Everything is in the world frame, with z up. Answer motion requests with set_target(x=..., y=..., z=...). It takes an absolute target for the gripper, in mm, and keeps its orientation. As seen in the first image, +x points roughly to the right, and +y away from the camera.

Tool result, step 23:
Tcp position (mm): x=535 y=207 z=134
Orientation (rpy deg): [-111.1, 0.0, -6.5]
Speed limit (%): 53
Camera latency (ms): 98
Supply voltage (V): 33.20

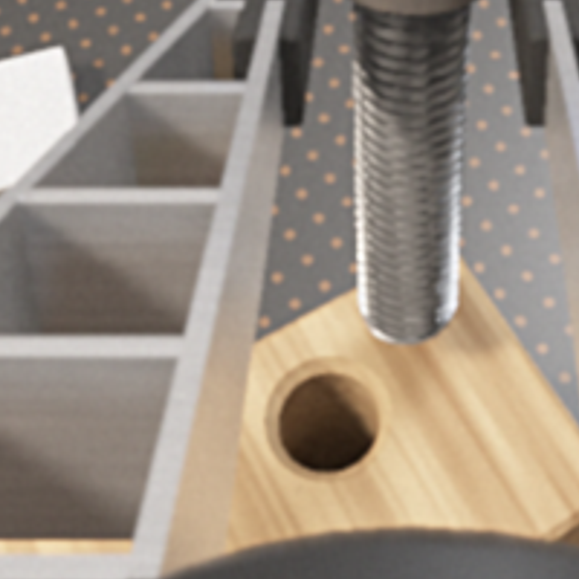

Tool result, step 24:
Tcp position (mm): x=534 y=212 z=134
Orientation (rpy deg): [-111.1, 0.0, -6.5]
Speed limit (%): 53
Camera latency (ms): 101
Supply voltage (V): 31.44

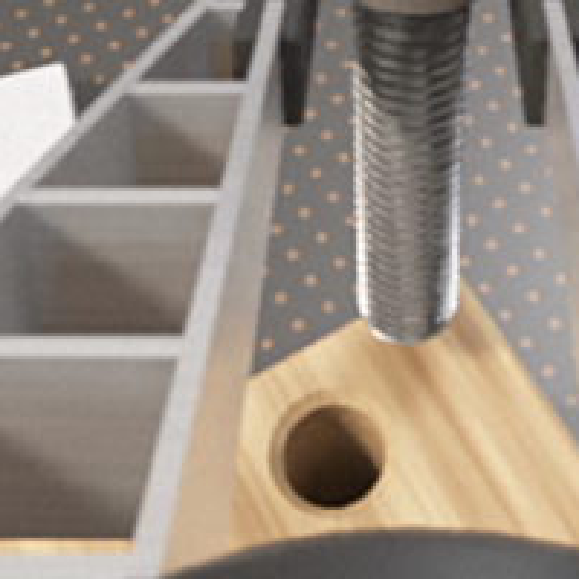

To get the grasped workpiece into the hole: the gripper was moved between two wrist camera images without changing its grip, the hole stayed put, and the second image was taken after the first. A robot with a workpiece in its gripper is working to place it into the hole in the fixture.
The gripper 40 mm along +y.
set_target(x=534, y=252, z=134)
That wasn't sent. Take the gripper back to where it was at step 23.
set_target(x=535, y=207, z=134)
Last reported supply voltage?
31.44 V
